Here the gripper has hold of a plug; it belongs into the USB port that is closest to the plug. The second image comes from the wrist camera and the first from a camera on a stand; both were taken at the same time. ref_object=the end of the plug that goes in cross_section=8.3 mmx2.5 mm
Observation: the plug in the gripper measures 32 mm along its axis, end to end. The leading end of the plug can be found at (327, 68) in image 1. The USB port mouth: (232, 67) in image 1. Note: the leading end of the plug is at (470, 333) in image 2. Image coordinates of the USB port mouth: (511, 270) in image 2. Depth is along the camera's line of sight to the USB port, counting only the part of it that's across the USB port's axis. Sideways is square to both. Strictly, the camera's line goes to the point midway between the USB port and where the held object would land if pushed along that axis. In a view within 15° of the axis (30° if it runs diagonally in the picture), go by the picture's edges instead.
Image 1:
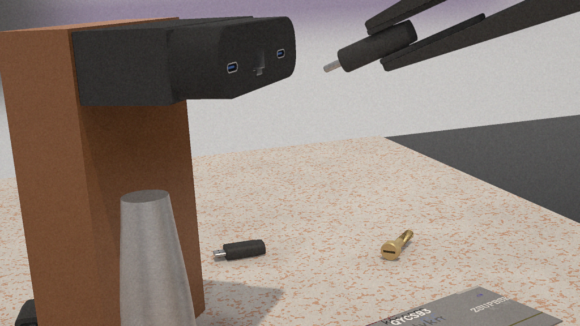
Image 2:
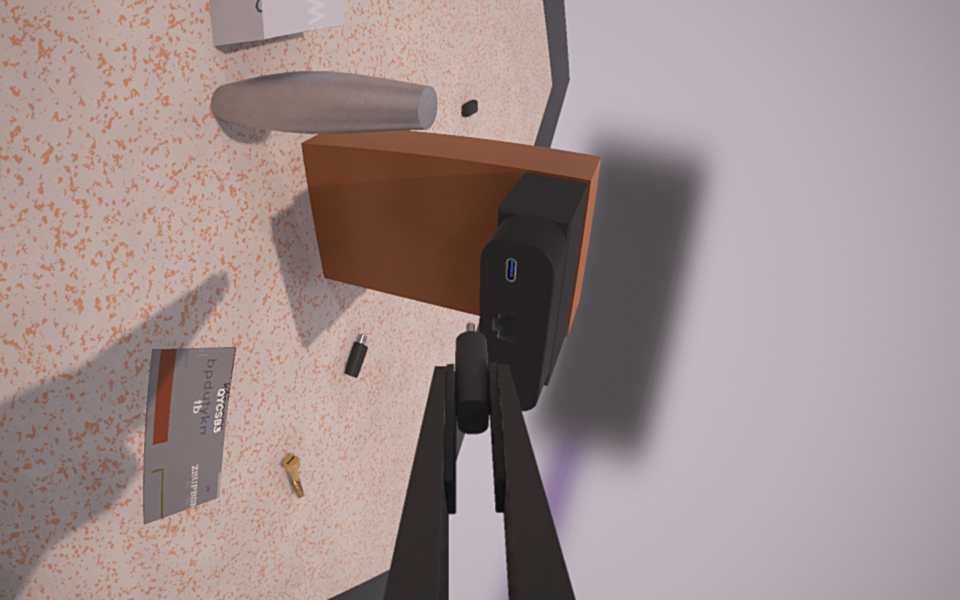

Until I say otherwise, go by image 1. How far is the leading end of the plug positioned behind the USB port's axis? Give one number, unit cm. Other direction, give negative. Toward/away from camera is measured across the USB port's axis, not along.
-0.03

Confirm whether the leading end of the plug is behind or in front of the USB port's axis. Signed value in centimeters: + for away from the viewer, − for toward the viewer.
-0.03

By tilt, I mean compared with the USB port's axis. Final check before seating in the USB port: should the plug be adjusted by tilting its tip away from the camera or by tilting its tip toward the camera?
It should be adjusted by tilting its tip 4° toward the camera.

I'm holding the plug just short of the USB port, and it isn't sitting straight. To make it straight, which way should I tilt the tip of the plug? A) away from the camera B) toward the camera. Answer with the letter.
B

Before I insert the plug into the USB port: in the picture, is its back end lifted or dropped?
Lifted

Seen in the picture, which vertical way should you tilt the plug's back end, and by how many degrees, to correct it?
Down, 22°

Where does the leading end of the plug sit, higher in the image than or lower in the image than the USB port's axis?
lower

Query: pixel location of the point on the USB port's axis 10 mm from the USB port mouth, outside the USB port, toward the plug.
(258, 66)

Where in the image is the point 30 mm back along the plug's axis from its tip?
(407, 32)

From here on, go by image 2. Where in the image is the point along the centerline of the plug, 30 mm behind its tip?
(472, 413)

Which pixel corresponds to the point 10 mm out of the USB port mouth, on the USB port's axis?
(502, 286)

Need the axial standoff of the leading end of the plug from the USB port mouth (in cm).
3.57 cm

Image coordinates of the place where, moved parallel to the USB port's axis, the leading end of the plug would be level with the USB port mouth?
(508, 268)

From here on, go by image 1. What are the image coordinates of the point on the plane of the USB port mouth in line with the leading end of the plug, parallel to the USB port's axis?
(232, 70)

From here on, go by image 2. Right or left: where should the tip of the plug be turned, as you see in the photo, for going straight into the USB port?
right

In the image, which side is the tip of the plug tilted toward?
Left
